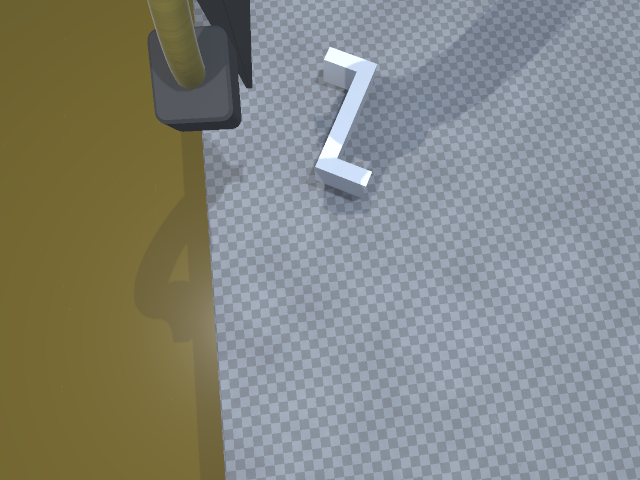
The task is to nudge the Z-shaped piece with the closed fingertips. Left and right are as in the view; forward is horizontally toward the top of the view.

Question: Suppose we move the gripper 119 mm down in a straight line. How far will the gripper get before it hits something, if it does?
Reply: All the way
